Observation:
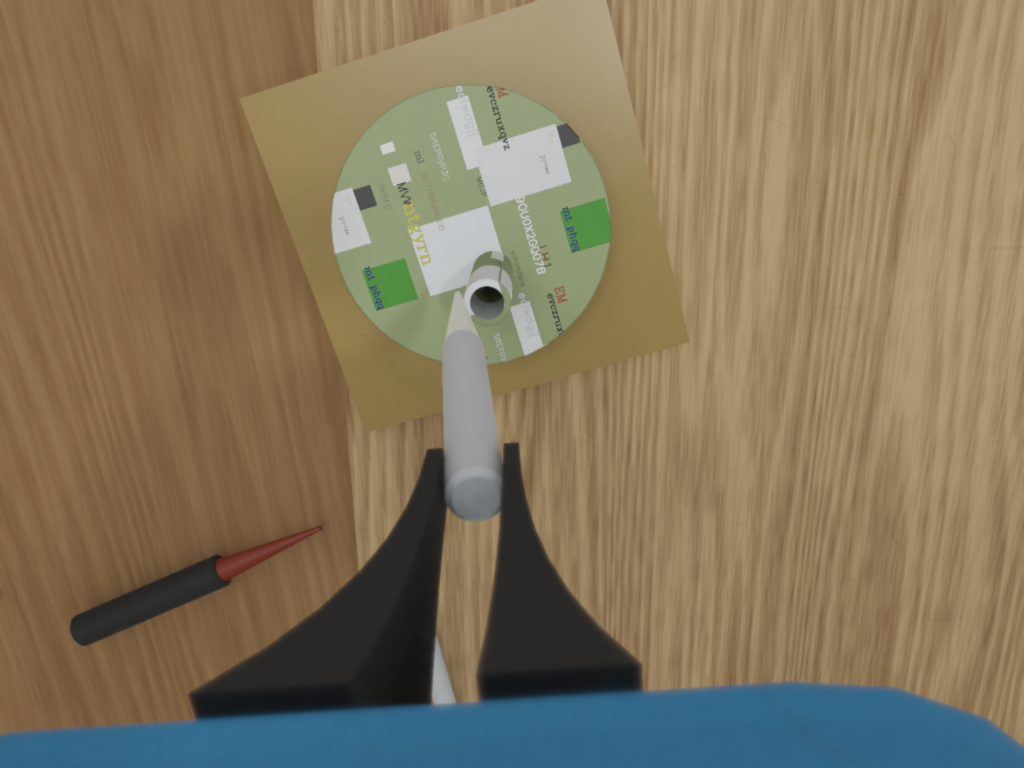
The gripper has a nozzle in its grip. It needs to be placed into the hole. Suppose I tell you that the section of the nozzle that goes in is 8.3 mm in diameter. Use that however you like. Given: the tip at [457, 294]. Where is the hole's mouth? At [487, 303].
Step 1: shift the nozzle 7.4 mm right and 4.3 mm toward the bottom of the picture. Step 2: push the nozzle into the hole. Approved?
No. Tilt the nozzle's rear end 5° left and 3° toward the top of the picture, pivoting on its tip. Then make that move, and guide it straight in.
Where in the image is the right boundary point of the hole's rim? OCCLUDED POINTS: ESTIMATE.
[504, 303]
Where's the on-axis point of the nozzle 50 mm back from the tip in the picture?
[463, 356]
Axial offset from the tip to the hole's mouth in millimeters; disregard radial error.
Hard to tell when looking along the axis: roughly 0 to 18 mm. A look from the side would settle it.
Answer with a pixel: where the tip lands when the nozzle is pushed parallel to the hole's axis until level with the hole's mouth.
[460, 287]
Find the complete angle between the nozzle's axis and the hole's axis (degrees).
6°
